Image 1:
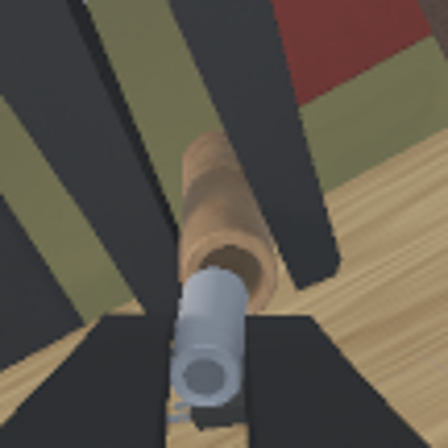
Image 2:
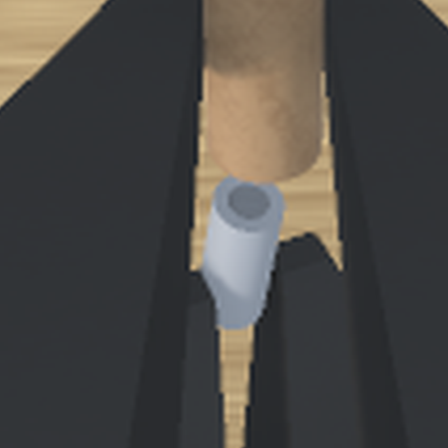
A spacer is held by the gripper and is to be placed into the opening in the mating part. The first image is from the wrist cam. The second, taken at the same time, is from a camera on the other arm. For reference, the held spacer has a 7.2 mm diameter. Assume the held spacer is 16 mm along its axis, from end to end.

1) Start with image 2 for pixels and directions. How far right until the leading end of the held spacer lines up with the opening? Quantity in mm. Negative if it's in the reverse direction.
1.7
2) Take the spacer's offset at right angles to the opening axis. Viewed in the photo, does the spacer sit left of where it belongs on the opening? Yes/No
Yes
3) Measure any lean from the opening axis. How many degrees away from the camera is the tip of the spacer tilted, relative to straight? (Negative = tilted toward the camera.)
-6°
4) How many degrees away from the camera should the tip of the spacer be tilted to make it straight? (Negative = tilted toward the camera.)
6°
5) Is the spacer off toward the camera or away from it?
toward
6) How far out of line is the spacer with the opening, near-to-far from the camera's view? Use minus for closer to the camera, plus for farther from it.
-0.8 mm
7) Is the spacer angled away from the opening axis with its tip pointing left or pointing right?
right
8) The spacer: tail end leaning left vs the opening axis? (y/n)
yes
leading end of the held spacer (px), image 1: [215, 297]
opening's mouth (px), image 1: [229, 277]
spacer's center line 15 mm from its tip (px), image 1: [205, 373]
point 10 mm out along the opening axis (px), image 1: [233, 309]
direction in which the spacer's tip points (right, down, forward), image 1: [0.07, -0.36, 0.93]
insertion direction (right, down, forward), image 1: [-0.01, -0.21, 0.98]
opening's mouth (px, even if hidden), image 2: [264, 145]
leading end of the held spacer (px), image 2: [248, 201]
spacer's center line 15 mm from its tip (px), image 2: [230, 296]
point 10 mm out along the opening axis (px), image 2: [265, 221]
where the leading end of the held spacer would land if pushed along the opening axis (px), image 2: [248, 151]
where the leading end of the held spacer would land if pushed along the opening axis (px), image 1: [213, 276]
